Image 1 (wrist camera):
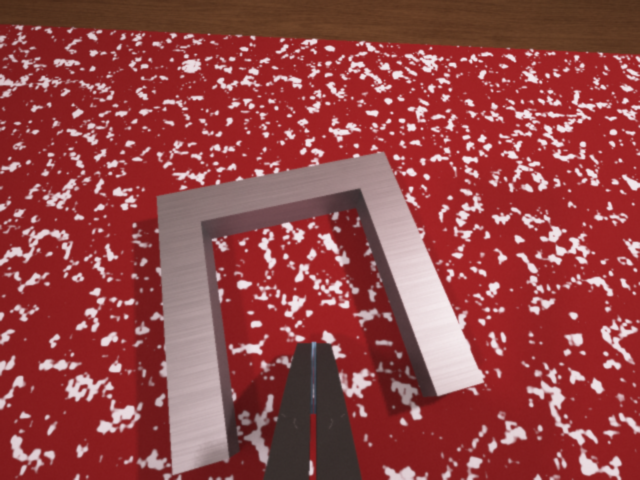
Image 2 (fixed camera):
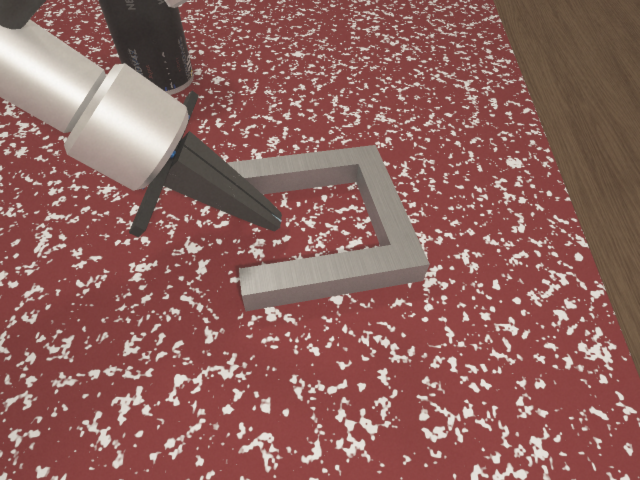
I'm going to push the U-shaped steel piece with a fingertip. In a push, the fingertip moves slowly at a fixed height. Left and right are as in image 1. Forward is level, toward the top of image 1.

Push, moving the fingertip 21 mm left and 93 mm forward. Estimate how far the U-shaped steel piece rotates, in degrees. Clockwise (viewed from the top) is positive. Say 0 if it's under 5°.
0

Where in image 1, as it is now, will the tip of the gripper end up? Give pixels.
(279, 178)

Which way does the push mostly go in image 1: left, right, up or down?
up

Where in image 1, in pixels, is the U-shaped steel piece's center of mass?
(296, 261)
